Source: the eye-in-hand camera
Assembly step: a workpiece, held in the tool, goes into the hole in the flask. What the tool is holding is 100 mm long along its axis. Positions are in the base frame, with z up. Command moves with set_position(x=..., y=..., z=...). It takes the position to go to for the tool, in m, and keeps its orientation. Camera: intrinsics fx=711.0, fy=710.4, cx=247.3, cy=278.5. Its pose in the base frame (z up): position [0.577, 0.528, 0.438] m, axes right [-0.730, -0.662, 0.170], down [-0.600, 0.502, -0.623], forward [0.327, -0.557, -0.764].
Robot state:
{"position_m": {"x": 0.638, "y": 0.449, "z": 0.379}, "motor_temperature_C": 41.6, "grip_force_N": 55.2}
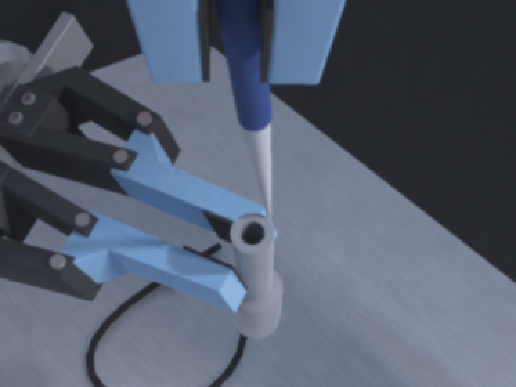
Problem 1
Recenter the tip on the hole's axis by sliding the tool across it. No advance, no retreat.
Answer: set_position(x=0.638, y=0.455, z=0.376)
